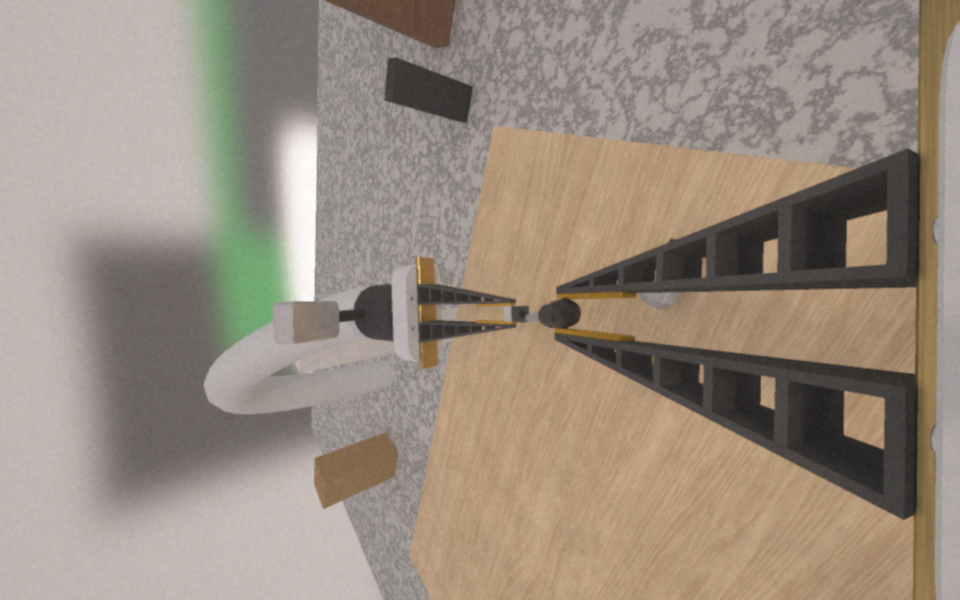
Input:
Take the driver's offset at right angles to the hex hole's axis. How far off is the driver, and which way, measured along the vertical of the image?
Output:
3 mm toward the bottom
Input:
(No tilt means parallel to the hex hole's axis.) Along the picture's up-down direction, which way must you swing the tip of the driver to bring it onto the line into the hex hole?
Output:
Upward
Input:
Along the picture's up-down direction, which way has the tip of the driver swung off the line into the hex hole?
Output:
Downward
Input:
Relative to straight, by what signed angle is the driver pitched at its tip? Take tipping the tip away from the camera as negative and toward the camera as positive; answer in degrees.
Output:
-21°
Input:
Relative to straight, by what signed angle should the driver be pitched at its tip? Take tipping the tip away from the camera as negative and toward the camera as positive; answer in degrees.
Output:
+21°
